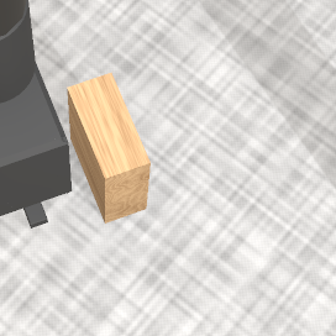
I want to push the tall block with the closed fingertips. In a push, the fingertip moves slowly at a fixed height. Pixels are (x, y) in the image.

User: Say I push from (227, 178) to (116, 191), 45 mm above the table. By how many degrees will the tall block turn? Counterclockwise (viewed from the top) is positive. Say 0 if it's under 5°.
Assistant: -33
